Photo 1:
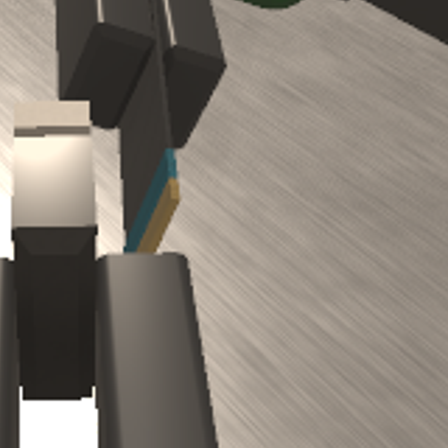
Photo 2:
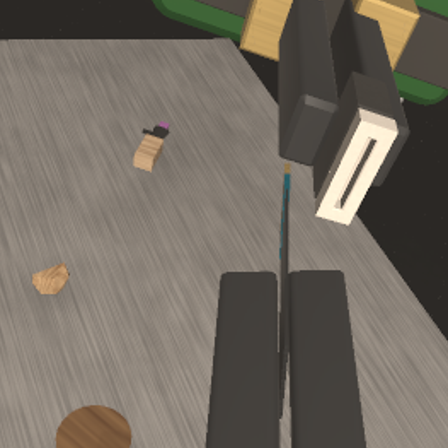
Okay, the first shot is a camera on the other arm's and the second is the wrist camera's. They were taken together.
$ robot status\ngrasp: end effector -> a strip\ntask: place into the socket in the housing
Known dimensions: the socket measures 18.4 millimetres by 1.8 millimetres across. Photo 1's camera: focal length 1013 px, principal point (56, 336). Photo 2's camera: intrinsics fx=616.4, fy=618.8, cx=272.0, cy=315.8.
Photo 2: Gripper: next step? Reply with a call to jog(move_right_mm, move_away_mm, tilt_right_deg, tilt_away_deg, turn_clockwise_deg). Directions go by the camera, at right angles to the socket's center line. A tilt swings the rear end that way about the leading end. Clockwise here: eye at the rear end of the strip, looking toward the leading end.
jog(15.5, -3.8, 0, 3, 16)
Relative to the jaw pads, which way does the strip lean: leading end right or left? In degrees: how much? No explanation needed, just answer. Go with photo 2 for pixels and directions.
1° right
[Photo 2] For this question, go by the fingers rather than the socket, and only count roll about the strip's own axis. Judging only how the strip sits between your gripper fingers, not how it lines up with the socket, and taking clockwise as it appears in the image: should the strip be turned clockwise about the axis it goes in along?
No
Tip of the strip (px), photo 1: (151, 251)
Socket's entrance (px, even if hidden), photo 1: (53, 191)
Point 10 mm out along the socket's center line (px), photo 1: (52, 143)
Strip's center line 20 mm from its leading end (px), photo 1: (144, 155)
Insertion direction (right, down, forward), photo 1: [0.01, 0.71, -0.71]
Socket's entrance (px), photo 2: (354, 176)
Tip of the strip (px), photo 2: (284, 199)
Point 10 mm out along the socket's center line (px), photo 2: (358, 204)
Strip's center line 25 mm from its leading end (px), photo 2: (284, 271)
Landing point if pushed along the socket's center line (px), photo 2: (284, 197)
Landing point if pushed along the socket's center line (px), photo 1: (152, 253)
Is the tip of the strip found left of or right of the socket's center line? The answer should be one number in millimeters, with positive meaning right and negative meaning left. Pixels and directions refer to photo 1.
11.5
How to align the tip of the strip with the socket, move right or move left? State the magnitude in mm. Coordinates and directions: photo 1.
11.5 mm left
